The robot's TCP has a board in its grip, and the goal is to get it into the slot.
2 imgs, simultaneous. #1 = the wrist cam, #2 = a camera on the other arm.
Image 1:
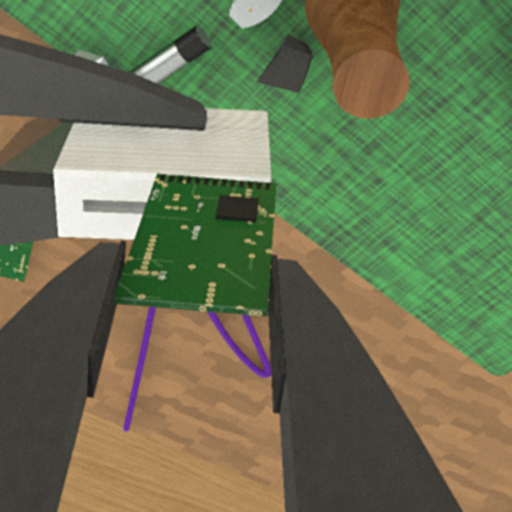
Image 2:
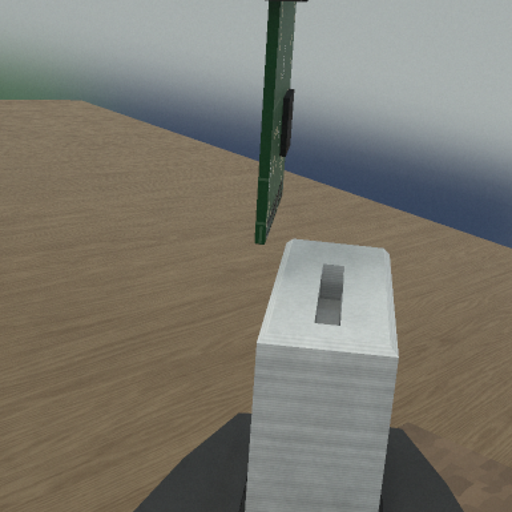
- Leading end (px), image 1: (216, 180)
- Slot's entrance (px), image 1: (144, 208)
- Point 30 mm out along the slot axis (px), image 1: (129, 276)
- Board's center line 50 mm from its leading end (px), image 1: (190, 307)
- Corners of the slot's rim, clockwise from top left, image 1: (82, 199), (205, 203), (205, 216), (82, 212)
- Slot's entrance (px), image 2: (330, 291)
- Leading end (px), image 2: (269, 218)
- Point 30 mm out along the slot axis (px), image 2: (351, 85)
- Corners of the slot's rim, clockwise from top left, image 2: (323, 263), (344, 266), (340, 325), (314, 323)
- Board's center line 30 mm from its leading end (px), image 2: (282, 25)
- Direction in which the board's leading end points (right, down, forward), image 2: [-0.11, 0.89, 0.45]
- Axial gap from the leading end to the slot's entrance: 6.0 mm
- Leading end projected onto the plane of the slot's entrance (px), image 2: (266, 253)
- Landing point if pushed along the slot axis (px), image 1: (217, 169)
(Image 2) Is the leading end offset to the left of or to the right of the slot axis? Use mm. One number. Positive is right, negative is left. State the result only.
-10.6
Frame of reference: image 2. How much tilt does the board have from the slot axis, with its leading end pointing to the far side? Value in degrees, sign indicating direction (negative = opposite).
+3.7
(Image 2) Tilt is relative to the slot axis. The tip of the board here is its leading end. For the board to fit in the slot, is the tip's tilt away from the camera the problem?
Yes
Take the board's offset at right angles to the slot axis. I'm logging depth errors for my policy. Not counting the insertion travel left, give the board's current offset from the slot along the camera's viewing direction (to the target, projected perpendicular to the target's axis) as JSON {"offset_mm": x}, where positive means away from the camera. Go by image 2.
{"offset_mm": 17.9}
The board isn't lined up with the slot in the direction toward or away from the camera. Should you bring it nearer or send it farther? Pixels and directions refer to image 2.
Nearer
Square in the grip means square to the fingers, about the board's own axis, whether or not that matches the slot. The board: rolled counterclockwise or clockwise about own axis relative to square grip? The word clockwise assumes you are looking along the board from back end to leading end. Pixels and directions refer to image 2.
Counterclockwise
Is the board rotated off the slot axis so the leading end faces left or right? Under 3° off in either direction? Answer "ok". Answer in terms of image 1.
Right
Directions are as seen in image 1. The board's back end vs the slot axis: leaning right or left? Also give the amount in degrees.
Left, 3.7°
